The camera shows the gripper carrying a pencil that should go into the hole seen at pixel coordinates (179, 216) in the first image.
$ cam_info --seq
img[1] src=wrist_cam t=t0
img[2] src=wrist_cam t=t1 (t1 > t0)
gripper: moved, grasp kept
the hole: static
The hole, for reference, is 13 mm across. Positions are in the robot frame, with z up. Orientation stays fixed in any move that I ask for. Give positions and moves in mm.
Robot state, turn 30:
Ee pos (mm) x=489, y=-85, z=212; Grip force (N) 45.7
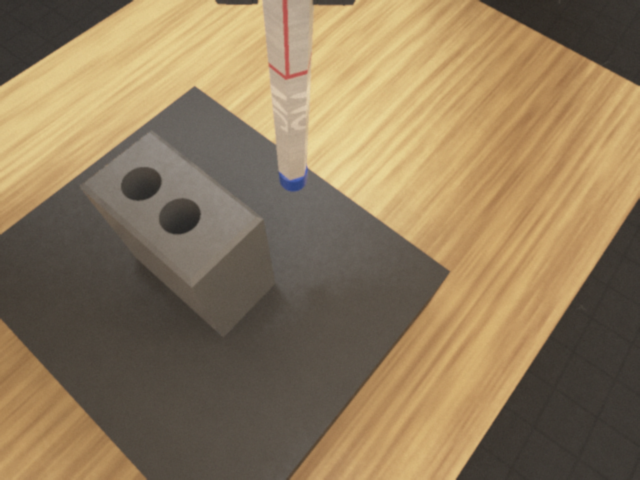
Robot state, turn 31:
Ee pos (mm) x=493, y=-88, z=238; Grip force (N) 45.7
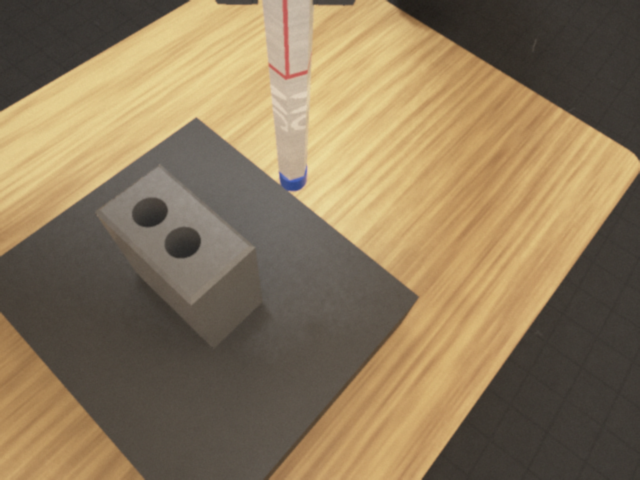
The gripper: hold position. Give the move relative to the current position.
x=0, y=0, z=0
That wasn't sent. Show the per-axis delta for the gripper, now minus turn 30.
x=4, y=-3, z=26
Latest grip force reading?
45.7 N
